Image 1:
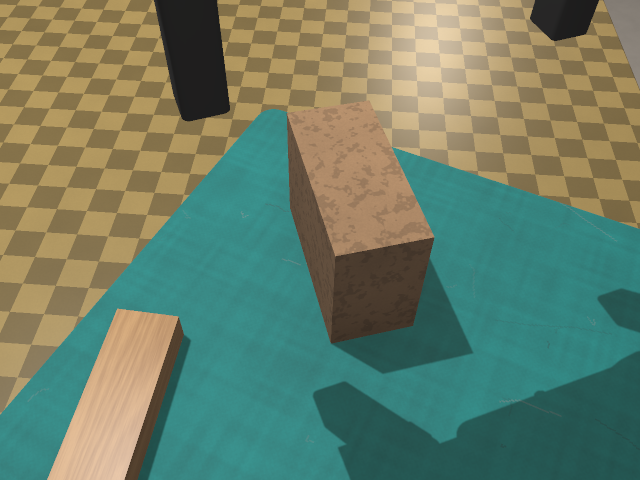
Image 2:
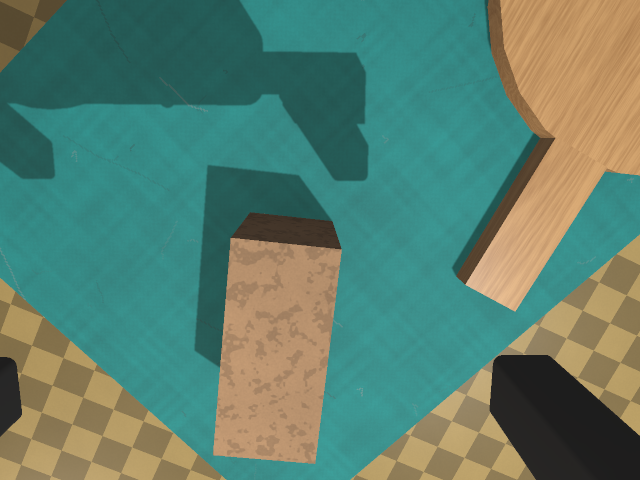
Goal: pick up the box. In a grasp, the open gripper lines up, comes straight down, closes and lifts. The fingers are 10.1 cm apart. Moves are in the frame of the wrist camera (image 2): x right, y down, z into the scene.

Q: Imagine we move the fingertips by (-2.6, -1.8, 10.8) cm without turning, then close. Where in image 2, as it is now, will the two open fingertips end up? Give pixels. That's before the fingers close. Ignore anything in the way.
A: (108, 271) and (346, 271)

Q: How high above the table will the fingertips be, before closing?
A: 1.4 cm

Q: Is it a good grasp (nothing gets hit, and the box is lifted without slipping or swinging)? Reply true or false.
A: true
